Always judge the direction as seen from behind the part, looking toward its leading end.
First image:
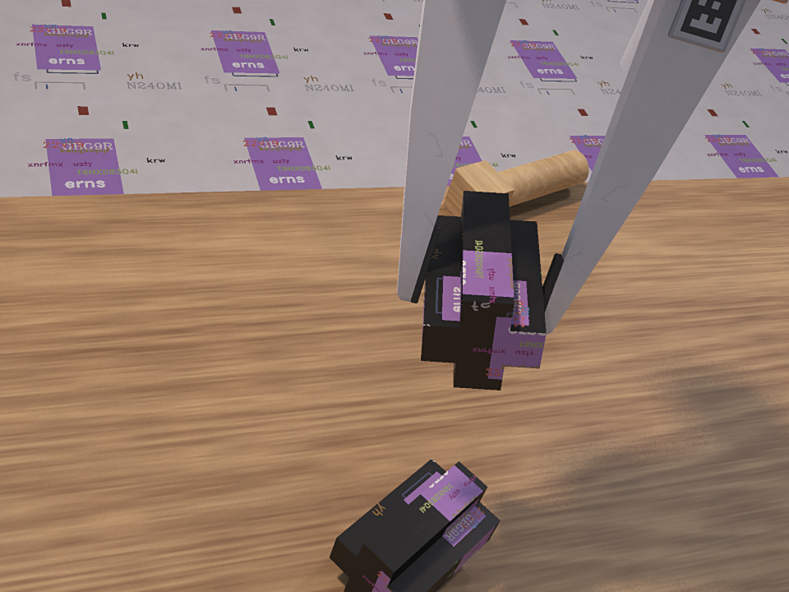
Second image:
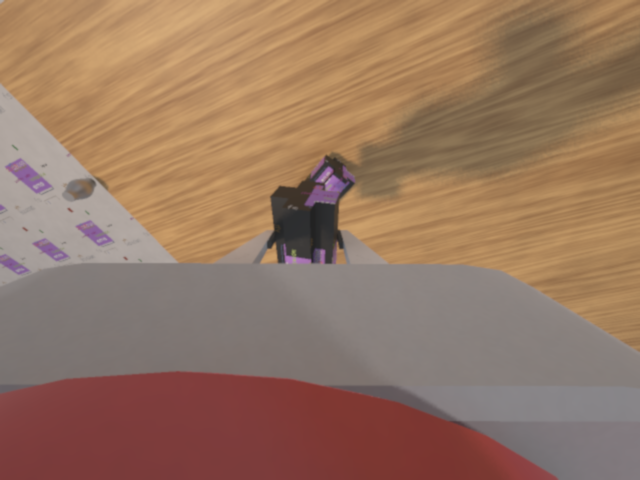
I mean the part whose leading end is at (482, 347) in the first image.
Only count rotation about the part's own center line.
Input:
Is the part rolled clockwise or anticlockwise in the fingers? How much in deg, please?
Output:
13° clockwise
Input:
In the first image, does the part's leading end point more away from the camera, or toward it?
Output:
toward
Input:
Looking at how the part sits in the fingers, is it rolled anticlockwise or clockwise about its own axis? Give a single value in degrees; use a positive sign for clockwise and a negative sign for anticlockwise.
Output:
13
